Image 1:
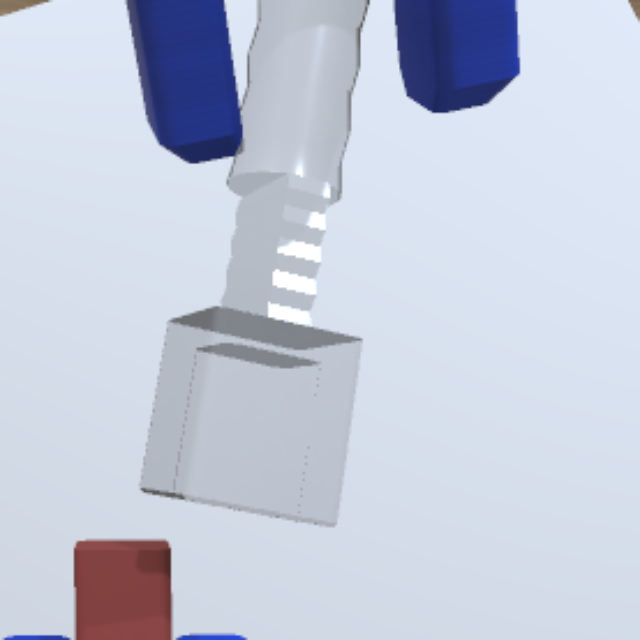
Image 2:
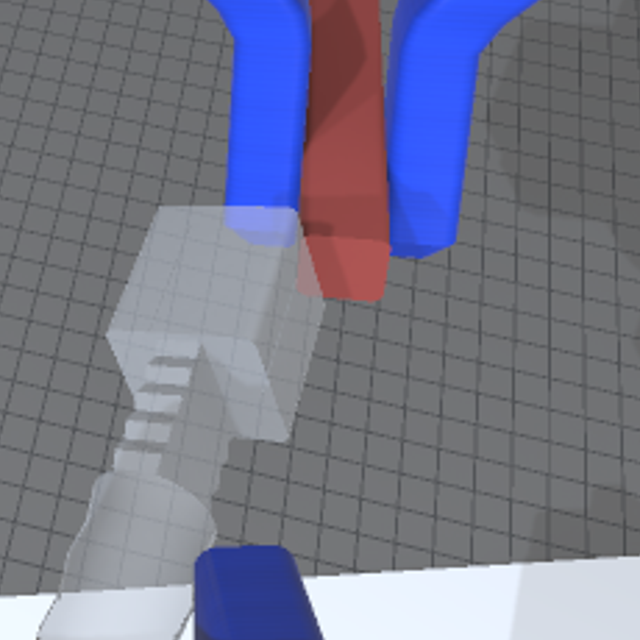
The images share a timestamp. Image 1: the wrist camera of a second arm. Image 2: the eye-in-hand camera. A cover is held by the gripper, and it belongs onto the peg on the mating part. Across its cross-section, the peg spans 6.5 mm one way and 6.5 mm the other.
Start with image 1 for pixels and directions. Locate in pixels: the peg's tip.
(122, 544)
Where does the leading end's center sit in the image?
(233, 509)
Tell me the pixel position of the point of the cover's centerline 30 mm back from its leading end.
(298, 91)
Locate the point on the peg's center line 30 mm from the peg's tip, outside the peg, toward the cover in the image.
(115, 127)
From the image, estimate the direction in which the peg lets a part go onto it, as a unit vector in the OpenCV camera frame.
[0.01, 0.99, -0.14]
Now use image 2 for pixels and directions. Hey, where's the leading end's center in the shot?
(242, 255)
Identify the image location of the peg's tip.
(342, 268)
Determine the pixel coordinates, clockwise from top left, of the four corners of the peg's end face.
(301, 234), (391, 241), (382, 302), (295, 294)
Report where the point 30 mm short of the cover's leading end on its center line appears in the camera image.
(117, 619)
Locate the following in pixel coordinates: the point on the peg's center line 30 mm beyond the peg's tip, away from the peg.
(344, 632)
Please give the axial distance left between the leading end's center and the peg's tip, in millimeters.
2.6 mm
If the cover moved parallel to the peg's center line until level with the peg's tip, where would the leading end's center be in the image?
(244, 230)
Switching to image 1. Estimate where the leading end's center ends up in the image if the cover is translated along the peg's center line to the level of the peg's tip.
(234, 549)
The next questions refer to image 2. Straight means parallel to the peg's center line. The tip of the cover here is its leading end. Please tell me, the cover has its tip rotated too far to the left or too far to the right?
Too far to the right.
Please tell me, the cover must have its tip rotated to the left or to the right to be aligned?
To the left.
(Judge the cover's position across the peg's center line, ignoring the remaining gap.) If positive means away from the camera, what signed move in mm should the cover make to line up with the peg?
+3.5 mm
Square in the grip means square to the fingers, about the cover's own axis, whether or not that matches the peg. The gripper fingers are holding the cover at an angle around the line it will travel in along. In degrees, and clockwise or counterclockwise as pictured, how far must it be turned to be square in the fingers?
17.4 degrees, clockwise
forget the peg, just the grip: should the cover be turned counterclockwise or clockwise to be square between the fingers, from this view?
clockwise
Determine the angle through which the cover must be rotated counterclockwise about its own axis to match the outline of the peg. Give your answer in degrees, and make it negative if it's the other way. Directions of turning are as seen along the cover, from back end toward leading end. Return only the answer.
-16.0
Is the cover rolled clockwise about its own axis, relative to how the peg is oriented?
no
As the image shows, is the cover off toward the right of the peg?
No
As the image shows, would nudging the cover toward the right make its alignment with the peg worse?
No
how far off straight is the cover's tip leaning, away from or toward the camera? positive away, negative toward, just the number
-3.0°
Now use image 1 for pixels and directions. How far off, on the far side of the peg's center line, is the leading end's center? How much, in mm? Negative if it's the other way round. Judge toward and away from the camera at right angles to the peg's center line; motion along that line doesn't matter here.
-2.8
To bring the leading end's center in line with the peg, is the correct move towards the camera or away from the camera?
away
